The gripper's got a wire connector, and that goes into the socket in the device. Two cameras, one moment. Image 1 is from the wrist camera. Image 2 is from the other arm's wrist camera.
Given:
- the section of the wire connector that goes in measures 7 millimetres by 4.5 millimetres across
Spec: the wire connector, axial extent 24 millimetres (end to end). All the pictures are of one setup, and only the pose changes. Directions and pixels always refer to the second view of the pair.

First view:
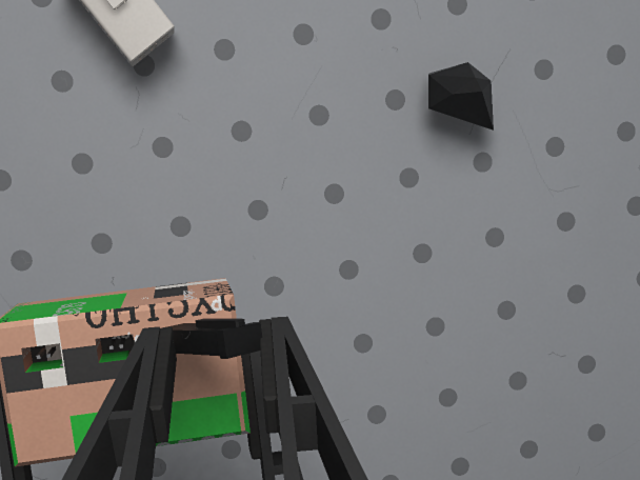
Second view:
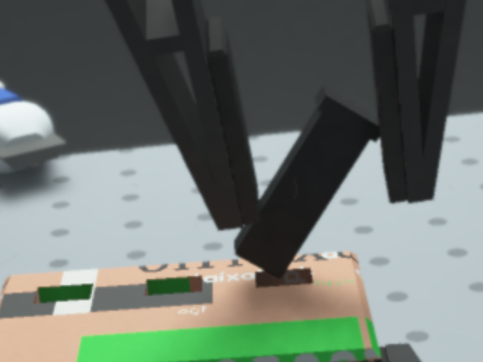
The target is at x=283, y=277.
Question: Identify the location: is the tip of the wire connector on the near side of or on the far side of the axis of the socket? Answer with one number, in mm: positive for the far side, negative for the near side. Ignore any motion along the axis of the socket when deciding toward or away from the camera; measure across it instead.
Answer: 1.1
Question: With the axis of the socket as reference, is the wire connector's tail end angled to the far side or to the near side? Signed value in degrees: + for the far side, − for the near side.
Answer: 4
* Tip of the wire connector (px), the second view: x=256, y=261
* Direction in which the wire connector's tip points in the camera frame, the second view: [-0.51, 0.79, 0.33]

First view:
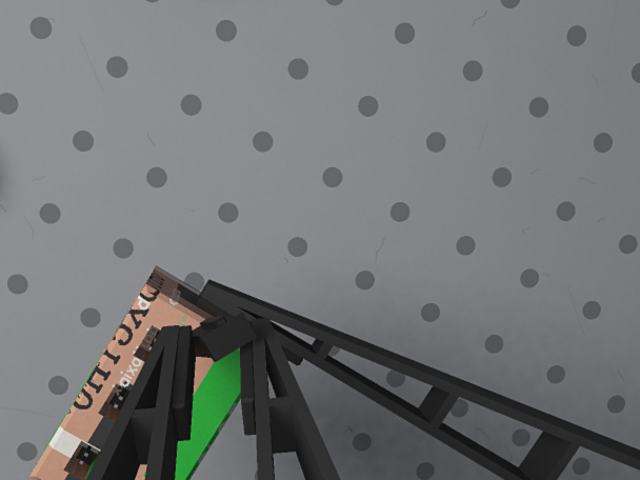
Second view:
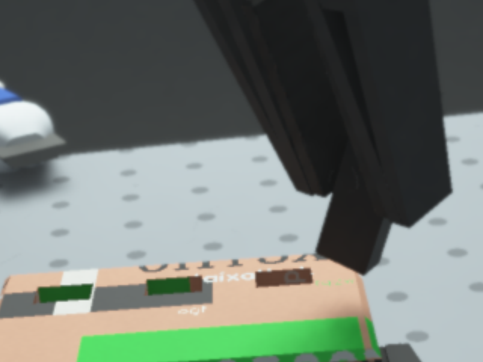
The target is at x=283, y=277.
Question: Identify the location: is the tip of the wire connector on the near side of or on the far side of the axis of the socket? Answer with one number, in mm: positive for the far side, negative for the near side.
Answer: -6.7
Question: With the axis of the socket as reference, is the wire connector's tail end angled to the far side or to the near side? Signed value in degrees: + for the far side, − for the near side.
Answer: -4
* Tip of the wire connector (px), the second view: x=346, y=259
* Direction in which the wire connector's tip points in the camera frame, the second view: [-0.24, 0.83, 0.51]

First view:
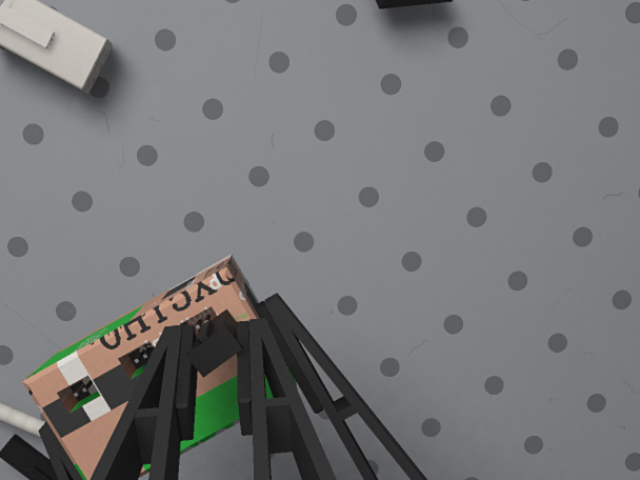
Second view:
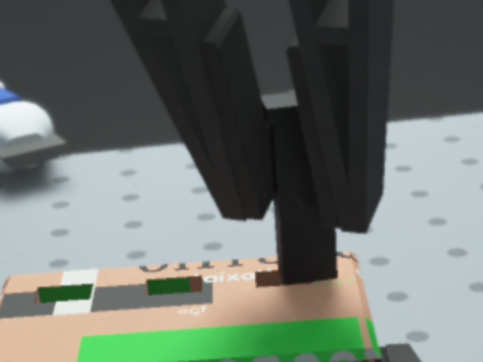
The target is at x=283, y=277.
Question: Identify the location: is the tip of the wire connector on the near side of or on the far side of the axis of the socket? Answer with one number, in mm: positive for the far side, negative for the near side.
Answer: -1.9
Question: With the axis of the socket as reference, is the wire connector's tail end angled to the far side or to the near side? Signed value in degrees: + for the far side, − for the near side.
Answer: -1
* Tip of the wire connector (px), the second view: x=307, y=275
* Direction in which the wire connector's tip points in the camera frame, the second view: [0.06, 0.88, 0.47]

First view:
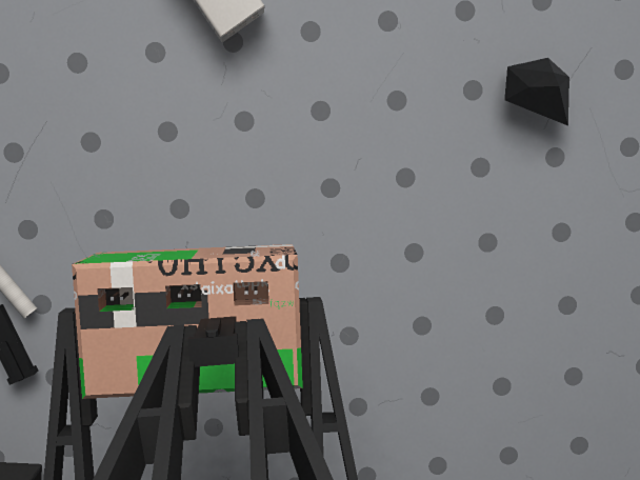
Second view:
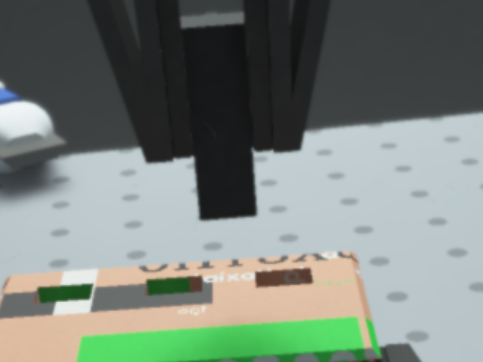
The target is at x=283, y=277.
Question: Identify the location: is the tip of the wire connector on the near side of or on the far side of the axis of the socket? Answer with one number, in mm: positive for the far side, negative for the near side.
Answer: -5.2
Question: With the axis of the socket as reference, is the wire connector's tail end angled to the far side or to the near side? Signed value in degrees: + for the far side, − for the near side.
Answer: 0
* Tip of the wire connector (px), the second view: x=227, y=212
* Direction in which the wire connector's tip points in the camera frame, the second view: [0.06, 0.88, 0.46]
